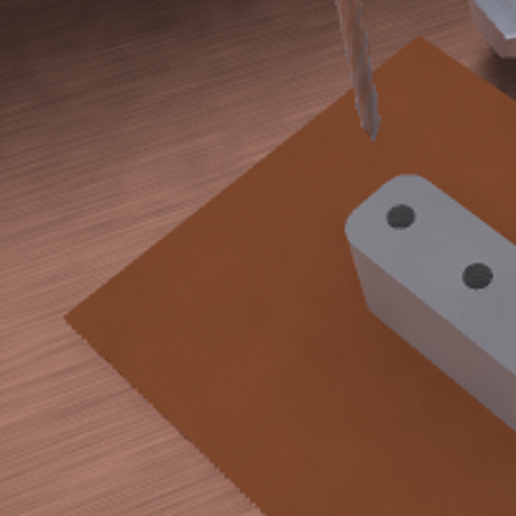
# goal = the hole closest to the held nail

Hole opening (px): [400, 216]
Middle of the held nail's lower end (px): [373, 140]
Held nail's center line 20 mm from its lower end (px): [359, 64]
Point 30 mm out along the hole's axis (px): [380, 120]
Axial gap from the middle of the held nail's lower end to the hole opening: 28.6 mm
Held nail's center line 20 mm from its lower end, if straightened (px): [356, 60]
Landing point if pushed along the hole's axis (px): [394, 230]
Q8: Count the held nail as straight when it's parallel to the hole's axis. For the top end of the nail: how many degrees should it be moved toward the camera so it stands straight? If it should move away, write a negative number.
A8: -2°
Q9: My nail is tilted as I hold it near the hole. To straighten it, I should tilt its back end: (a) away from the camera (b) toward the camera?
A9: a
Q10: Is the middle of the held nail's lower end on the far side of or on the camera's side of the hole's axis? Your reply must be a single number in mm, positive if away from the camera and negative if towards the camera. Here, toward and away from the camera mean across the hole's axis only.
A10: -2.8
